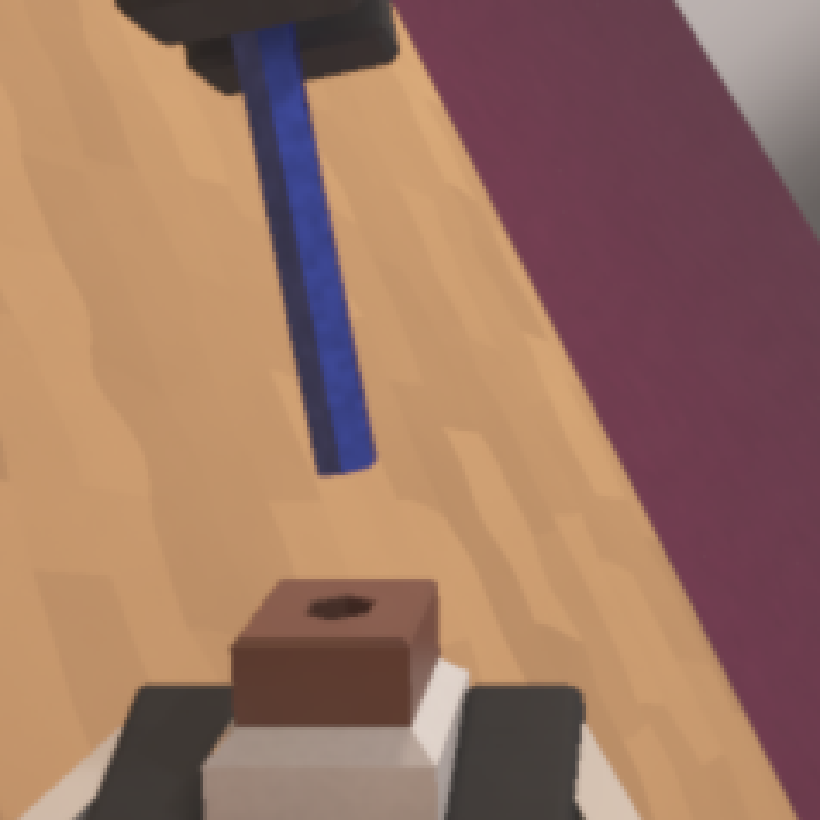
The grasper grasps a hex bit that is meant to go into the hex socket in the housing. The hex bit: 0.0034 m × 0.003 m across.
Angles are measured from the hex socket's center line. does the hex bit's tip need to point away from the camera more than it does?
yes
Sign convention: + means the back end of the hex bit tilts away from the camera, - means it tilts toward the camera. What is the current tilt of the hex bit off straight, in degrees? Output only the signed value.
+9
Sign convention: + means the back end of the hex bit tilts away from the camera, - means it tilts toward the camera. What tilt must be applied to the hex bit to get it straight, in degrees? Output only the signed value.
-9
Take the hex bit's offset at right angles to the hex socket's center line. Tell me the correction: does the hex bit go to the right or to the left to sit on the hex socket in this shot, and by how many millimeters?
To the left, 0.8 millimeters
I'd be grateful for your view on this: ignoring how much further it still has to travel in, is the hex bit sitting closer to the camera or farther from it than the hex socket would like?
closer
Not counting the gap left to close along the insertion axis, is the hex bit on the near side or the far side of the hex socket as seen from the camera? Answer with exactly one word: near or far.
near
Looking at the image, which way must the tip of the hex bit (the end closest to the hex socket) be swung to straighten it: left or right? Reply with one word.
left
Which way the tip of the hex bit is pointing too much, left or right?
It points too much to the right.
